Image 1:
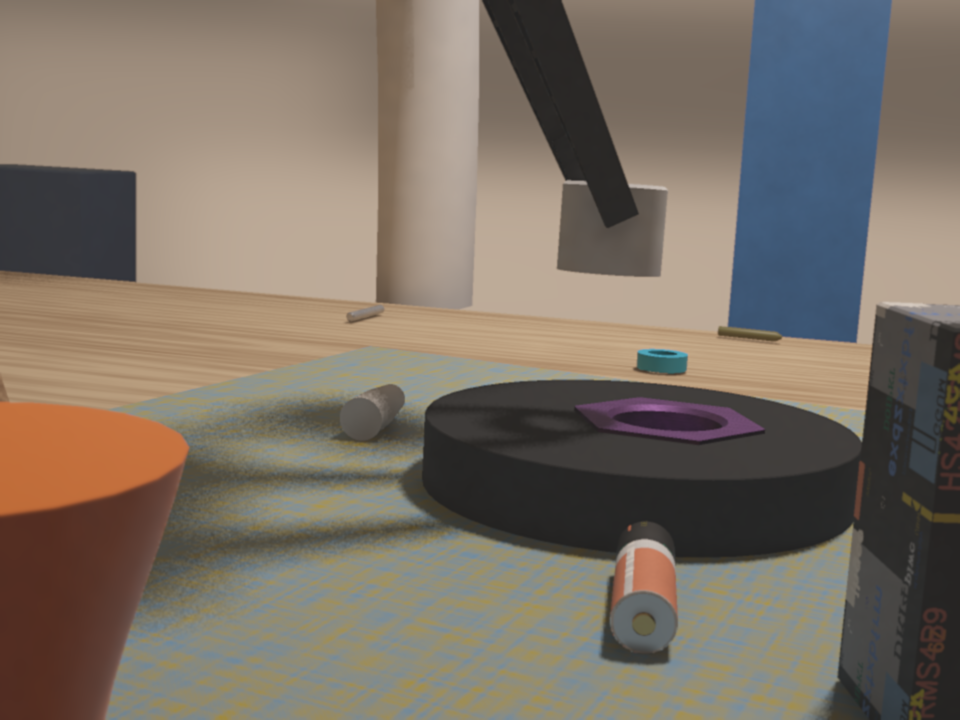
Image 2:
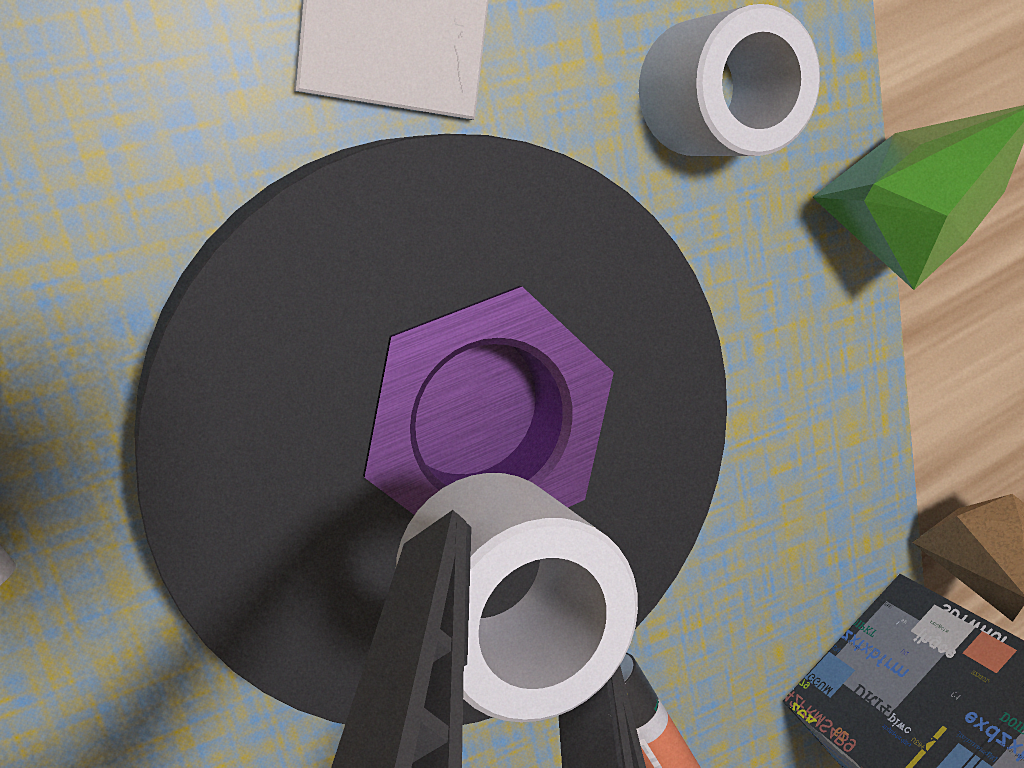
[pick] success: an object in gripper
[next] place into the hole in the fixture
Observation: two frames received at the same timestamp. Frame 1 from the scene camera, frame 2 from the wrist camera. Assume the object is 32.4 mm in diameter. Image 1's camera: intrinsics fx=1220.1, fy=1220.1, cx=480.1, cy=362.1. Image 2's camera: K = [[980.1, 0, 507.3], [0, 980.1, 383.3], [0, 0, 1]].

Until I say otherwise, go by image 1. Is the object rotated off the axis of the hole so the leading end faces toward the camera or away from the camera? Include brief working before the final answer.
If it were straight, the object would be seen about 85° from end-on
It's seen about 87° from end-on
Its rear end leans 87 - 85 = 2° away from the camera, so its leading end points toward the camera
Answer: toward
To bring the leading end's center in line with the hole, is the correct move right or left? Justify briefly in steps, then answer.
Leading end at (608, 272), hole at (667, 417)
Gap along the axis ≈ 44.9 mm
Pushed straight in, it lands at (599, 413)
Its miss has a component of 68.3 px left
Scale that way ≈ 3.17 px/mm
Offset = 68.3 / 3.17 = 21.5 mm
Answer: right
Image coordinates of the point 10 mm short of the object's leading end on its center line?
(610, 240)
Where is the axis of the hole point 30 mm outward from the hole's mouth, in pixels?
(674, 323)
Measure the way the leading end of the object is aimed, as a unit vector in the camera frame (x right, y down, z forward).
[-0.06, 0.99, 0.13]
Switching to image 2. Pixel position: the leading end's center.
(485, 562)
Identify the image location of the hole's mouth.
(493, 423)
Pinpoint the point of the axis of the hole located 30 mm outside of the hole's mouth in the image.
(546, 461)
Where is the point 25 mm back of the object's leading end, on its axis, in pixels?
(538, 617)
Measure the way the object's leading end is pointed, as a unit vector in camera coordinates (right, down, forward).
[-0.34, -0.17, 0.92]
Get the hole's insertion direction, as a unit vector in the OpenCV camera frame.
[-0.35, -0.21, 0.91]
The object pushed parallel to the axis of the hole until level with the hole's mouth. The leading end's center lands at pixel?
(416, 484)
